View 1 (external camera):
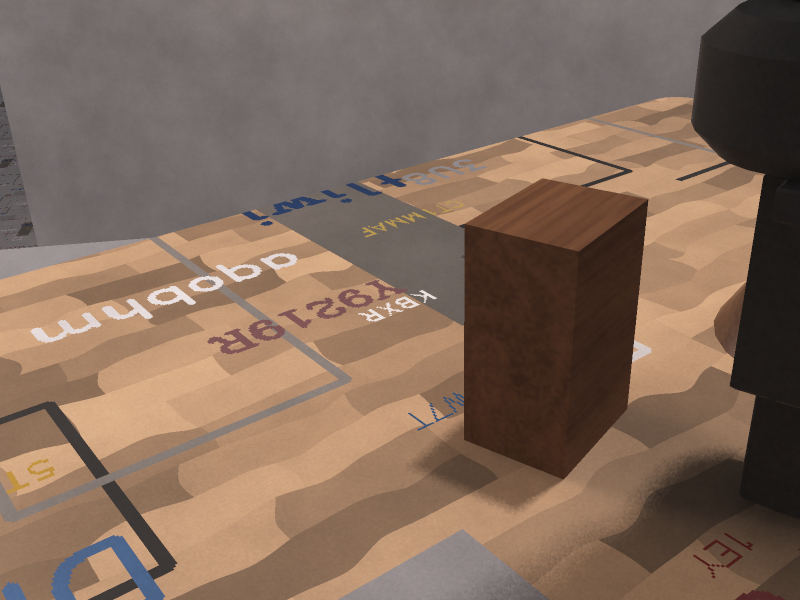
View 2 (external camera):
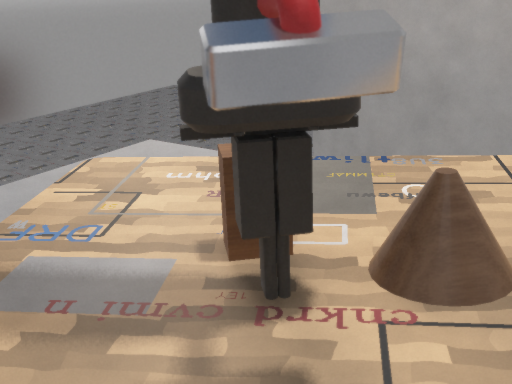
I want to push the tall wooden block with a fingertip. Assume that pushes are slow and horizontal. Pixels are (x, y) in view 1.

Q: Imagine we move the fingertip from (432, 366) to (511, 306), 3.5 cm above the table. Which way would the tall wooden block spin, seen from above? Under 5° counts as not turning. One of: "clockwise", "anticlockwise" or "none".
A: clockwise
